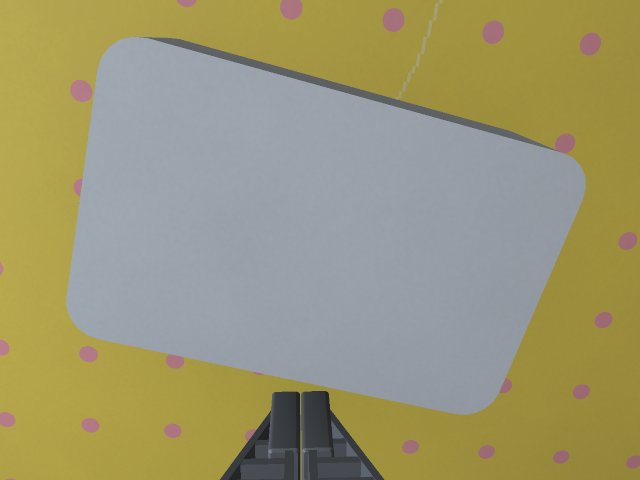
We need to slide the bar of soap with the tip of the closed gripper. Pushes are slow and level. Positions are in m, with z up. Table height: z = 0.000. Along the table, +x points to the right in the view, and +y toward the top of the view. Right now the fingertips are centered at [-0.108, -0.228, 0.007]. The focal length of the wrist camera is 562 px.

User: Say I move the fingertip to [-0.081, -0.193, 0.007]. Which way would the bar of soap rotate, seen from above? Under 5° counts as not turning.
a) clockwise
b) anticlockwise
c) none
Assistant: b
